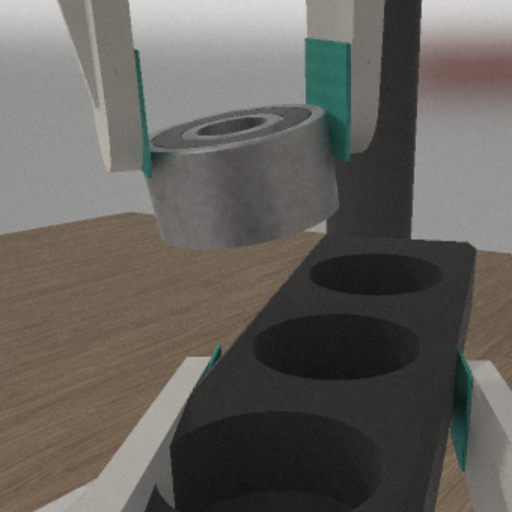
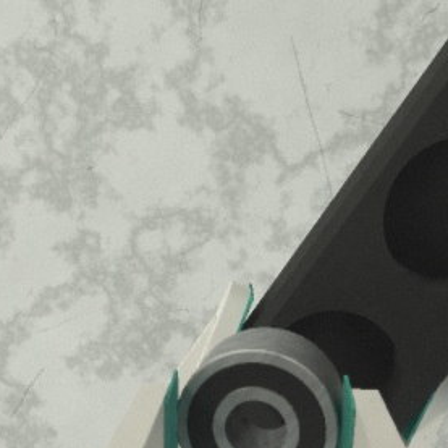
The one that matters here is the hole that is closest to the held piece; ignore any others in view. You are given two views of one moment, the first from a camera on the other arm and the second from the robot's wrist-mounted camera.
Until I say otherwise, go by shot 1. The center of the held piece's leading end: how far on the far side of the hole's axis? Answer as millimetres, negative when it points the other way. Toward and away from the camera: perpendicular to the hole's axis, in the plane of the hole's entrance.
-1.5
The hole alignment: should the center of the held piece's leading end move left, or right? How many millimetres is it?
right, 12.9 mm
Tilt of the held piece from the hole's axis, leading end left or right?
right
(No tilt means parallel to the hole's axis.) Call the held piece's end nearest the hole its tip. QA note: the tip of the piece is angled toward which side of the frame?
Right
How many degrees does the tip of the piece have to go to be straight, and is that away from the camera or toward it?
2.7°, toward the camera
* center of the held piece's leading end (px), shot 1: (249, 216)
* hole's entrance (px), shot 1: (336, 344)
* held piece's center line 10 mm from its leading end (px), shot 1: (235, 148)
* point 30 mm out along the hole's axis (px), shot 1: (335, 153)
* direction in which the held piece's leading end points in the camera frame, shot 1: [0.15, 0.84, 0.51]
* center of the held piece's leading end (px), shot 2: (267, 402)
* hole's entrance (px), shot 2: (331, 379)
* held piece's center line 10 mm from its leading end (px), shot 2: (258, 423)
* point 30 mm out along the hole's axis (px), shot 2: (343, 437)
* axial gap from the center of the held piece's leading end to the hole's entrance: 21.4 mm
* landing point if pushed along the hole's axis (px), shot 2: (268, 364)
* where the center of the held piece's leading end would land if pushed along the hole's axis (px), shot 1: (257, 349)
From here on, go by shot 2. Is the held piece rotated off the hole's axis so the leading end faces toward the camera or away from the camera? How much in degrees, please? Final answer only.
away, 1.2°
